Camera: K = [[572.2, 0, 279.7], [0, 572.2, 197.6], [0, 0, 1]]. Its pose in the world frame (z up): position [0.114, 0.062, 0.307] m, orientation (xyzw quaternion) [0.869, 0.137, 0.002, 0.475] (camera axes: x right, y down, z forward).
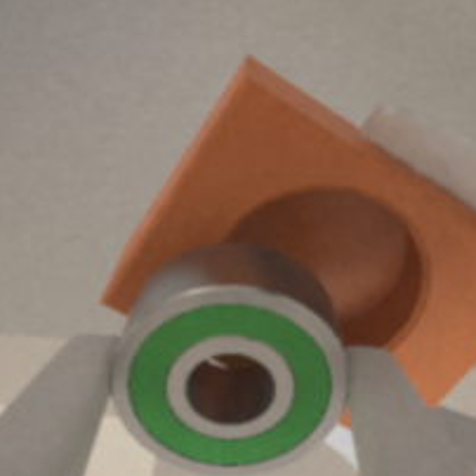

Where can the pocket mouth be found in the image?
x=320, y=288
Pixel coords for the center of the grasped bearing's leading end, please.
x=234, y=336
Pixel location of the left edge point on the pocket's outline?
x=216, y=294
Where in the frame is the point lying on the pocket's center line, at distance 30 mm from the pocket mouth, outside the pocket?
x=351, y=451
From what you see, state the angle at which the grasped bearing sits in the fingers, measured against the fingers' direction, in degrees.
0.0 deg
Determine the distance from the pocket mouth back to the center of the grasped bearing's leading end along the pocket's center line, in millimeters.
3 mm
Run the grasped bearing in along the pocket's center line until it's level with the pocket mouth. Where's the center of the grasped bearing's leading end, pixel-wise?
x=235, y=322
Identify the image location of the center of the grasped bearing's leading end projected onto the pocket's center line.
x=323, y=301
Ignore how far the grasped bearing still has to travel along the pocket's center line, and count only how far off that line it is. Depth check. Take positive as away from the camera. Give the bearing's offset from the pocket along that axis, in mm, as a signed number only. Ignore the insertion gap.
+5
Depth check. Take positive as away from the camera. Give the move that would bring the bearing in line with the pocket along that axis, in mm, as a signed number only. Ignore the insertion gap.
-5
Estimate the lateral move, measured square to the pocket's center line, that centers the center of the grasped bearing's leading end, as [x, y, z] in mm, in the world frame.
[10.7, 7.1, -5.0]
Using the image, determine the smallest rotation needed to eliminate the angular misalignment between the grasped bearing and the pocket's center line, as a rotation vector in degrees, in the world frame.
[0, 0, 0]
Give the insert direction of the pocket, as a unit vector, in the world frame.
[0.00, -0.58, -0.82]
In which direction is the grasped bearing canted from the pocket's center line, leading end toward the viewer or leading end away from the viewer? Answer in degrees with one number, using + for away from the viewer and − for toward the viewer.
0.0
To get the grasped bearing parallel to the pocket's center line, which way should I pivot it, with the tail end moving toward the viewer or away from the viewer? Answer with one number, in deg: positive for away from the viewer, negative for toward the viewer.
0.0
